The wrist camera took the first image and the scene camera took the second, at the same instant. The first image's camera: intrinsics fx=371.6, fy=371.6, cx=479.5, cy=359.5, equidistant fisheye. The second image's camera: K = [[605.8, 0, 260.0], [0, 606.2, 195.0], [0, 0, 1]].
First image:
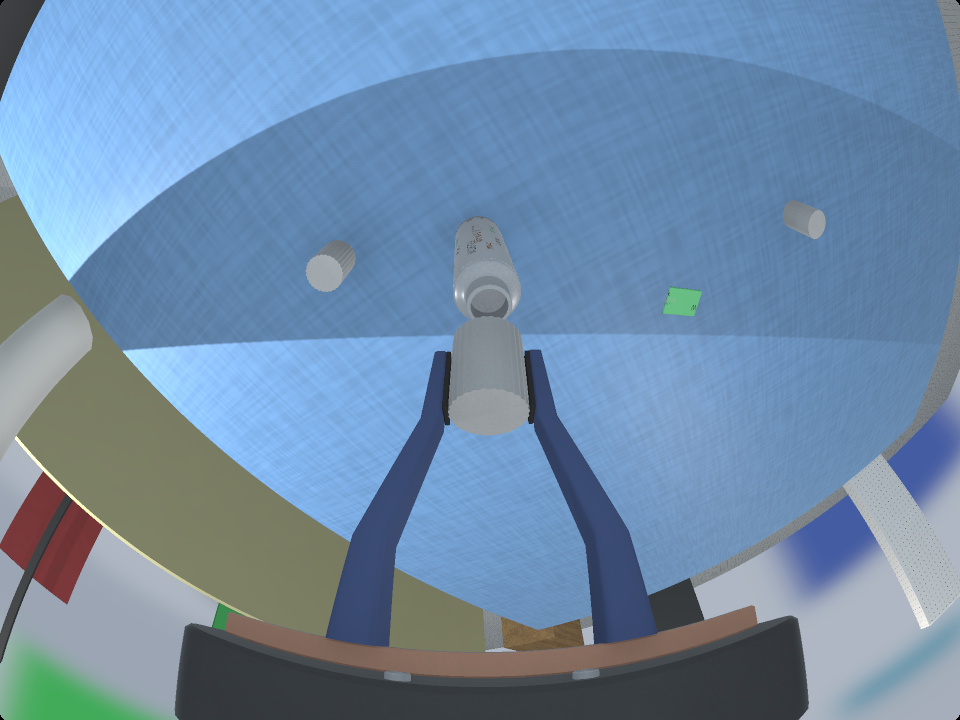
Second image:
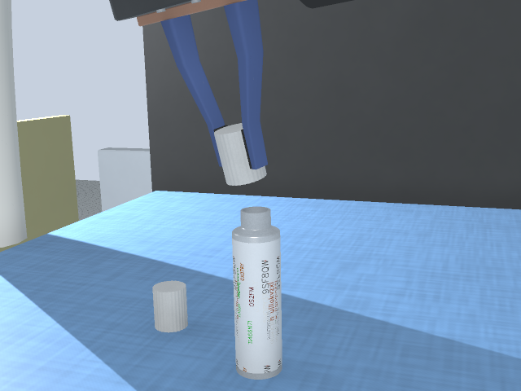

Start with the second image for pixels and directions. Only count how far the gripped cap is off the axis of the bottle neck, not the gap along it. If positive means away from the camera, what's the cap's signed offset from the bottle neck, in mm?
-1 mm

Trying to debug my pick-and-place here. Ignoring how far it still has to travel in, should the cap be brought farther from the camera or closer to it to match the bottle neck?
Farther

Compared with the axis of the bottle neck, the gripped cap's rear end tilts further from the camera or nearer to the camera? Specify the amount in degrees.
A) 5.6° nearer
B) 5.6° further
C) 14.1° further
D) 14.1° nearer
A

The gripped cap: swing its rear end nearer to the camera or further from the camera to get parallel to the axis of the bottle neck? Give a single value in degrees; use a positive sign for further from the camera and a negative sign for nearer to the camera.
5.6

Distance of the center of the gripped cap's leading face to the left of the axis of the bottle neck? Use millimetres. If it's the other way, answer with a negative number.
5

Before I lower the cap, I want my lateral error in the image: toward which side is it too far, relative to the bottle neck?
The left.

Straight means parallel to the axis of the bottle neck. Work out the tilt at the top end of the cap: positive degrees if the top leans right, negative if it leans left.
-11.6°

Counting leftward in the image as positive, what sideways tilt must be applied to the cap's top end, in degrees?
-11.6°
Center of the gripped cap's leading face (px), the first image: (487, 342)
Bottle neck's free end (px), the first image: (489, 306)
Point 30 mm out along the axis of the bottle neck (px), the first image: (495, 346)
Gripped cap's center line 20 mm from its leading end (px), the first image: (488, 386)
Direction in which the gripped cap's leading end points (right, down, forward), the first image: [0.00, -0.73, 0.69]
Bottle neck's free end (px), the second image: (255, 209)
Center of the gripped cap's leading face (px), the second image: (246, 178)
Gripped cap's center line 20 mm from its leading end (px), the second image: (238, 146)
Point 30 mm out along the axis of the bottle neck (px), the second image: (254, 160)
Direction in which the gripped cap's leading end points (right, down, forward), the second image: [0.22, 0.93, 0.30]
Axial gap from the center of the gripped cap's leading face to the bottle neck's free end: 20 mm
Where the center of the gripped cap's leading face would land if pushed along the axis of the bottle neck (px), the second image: (247, 210)
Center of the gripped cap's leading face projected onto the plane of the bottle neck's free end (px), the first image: (484, 317)
